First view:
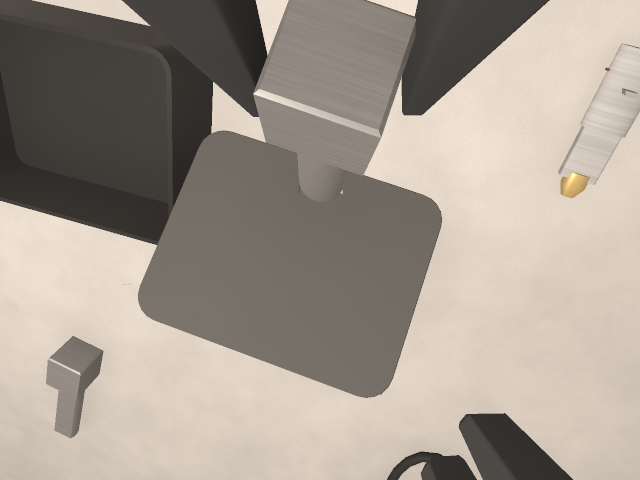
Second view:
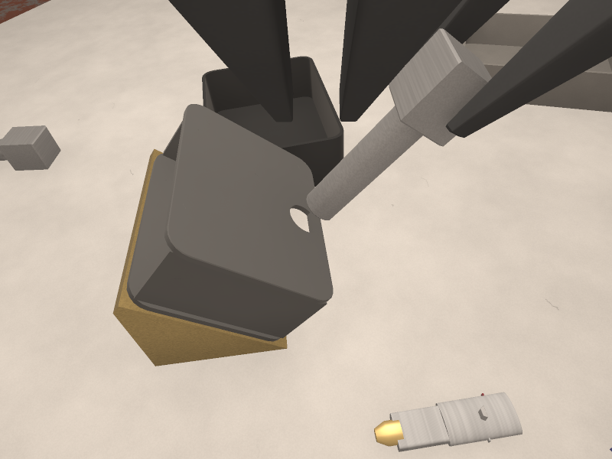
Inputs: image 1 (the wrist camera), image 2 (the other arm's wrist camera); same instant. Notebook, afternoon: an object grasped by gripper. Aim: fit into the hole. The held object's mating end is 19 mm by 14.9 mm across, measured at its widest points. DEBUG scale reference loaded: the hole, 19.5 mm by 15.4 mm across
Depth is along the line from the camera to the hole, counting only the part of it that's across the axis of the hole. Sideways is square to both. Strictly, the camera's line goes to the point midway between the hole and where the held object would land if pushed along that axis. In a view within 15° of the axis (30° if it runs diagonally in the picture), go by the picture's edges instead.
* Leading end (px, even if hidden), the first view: [321, 180]
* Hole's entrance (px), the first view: [320, 192]
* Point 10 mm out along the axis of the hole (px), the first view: [319, 185]
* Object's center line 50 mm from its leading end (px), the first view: [327, 141]
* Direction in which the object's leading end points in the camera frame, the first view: [-0.04, 0.12, 0.99]
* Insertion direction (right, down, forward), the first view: [0.03, 0.19, 0.98]
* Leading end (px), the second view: [319, 207]
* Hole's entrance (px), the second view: [303, 218]
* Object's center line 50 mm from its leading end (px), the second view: [380, 148]
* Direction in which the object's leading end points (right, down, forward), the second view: [-0.57, 0.54, 0.62]
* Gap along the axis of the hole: 11.8 mm
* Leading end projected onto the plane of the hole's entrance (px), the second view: [306, 220]
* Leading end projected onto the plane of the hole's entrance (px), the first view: [322, 188]

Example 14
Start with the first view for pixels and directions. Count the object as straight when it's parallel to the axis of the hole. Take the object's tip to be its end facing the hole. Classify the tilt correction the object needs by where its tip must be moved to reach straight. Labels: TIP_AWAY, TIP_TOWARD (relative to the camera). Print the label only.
TIP_TOWARD

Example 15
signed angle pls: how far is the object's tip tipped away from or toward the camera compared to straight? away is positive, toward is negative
+5°

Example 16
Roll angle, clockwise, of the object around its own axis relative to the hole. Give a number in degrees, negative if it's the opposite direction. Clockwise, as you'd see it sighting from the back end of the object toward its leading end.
-1

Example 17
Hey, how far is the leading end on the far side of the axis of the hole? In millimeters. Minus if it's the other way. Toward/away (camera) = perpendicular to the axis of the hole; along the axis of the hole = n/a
1.5

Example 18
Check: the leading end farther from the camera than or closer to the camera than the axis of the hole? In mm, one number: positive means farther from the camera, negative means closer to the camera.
1.5

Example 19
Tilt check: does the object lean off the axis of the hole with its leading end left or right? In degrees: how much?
Left, 3°

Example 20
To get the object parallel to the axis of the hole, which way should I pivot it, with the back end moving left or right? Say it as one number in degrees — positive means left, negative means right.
3
